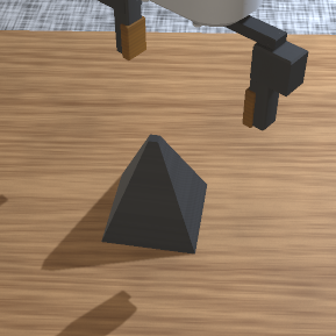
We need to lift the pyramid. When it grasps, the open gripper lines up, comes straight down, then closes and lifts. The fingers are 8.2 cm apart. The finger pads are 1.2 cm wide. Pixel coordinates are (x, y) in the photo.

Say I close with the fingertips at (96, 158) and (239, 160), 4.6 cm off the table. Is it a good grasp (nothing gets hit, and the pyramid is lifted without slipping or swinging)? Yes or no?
Yes
